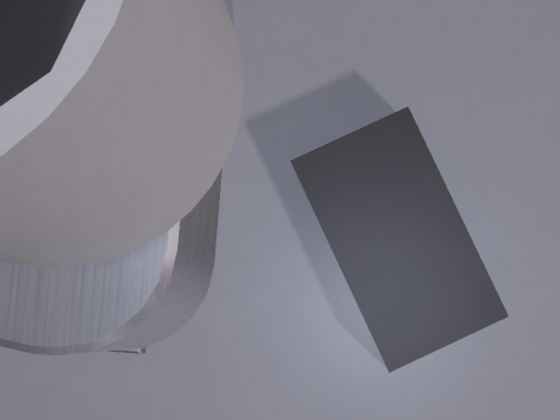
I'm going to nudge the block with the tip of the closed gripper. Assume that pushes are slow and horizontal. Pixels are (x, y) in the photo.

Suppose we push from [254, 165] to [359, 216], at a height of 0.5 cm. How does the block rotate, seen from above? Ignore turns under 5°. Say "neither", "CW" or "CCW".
CW
